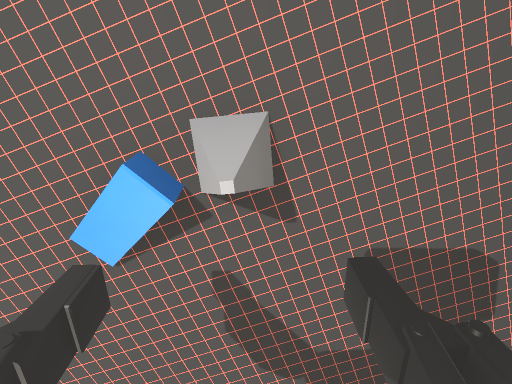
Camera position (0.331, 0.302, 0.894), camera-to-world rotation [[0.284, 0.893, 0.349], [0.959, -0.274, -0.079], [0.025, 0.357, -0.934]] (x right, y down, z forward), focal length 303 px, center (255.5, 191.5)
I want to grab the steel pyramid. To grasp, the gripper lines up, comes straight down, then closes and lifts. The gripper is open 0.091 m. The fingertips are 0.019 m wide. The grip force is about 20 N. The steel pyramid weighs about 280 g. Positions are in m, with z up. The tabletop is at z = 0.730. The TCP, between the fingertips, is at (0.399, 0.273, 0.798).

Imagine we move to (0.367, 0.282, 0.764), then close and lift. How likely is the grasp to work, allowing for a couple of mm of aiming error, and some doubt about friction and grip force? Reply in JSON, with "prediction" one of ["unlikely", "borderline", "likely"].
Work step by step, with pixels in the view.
Open fingertips: (126, 175) and (330, 170)
Their height above the table: 0.034 m
Way in: clear.
The fingers overlap it by 0.020 m from their tips.
Width at the pads: 0.019 m
Once gripped, the pads press on it about 20° from head-on.
Weight: about 280 g
Center of mass: (232, 161), 0.000 m horizontally from the middle of where it's gripped
The pads can hold that.
Answer: {"prediction": "likely"}

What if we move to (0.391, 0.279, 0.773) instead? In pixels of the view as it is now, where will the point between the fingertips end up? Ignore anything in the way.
(238, 229)

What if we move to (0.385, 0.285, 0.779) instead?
(247, 220)
